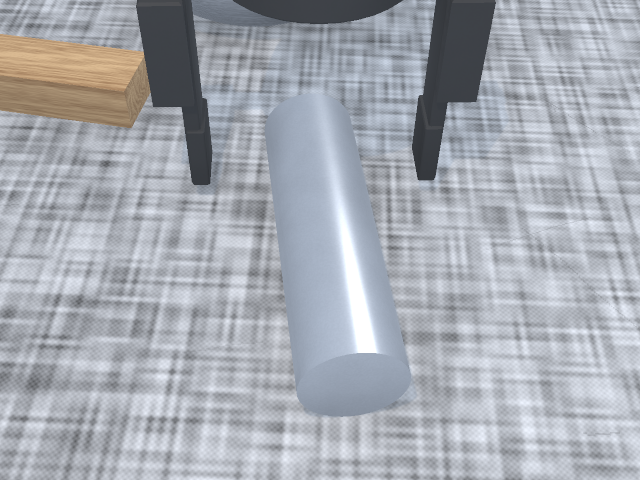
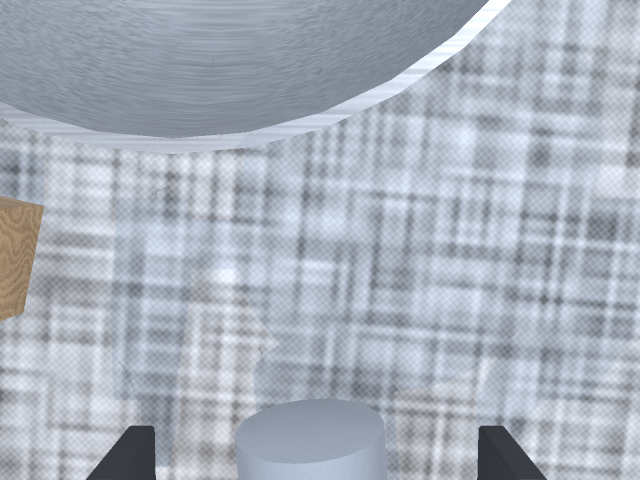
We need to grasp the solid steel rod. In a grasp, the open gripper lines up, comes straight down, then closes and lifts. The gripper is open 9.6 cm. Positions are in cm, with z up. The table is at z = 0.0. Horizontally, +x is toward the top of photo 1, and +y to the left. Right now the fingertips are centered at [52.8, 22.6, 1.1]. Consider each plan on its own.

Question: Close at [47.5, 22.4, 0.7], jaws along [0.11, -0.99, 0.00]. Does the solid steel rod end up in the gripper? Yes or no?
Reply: Yes

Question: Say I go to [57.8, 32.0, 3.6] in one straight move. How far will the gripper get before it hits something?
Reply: About 3.4 cm

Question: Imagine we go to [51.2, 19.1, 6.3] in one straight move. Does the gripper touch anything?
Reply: No

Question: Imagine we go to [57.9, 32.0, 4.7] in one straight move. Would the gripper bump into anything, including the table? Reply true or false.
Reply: true
